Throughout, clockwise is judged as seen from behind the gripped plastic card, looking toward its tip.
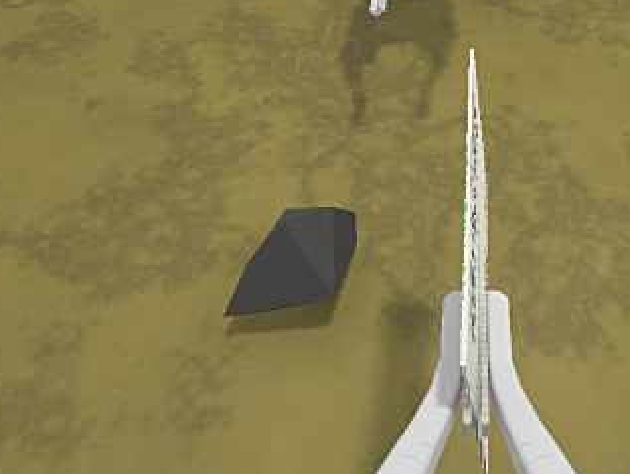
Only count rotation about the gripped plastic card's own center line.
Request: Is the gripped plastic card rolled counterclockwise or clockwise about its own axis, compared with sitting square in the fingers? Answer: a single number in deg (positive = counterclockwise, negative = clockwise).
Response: 4
